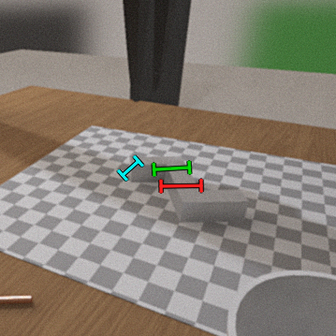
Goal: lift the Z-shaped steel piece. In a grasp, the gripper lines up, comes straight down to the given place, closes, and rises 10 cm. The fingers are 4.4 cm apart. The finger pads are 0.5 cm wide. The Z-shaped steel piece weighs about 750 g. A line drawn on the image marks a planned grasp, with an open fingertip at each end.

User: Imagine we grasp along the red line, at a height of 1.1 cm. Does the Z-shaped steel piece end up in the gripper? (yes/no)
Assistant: yes
